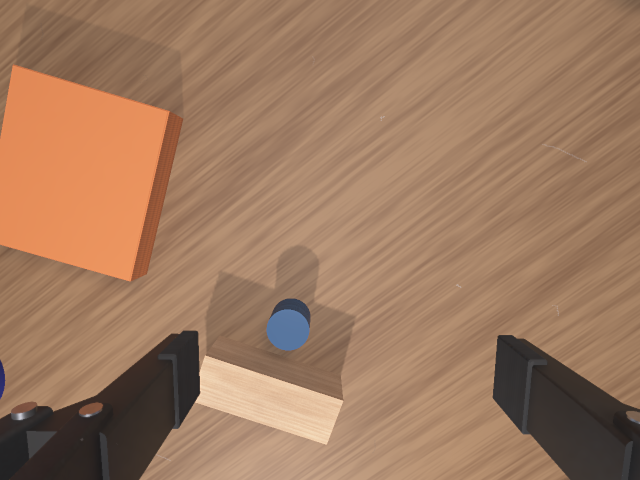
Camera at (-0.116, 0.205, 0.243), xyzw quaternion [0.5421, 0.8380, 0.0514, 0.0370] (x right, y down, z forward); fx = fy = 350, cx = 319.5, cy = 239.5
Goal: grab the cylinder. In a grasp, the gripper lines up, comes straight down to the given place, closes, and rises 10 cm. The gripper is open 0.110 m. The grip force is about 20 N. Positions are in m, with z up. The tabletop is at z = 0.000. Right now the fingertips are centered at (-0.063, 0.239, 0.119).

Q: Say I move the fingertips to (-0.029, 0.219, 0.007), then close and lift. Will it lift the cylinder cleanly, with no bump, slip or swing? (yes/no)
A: yes

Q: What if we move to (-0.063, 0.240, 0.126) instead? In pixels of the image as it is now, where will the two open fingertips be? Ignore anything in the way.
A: (195, 371) and (505, 376)

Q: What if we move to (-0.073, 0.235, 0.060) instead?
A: (238, 290) and (442, 293)

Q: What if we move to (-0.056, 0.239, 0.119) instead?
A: (193, 378) and (485, 382)

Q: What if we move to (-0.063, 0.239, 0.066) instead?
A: (235, 314) and (444, 317)

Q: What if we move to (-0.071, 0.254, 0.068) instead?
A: (266, 313) and (479, 316)

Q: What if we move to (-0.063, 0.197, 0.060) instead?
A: (165, 279) and (370, 282)

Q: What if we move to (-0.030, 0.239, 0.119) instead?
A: (168, 435) and (454, 440)

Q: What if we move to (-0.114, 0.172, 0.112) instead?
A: (88, 163) and (386, 167)
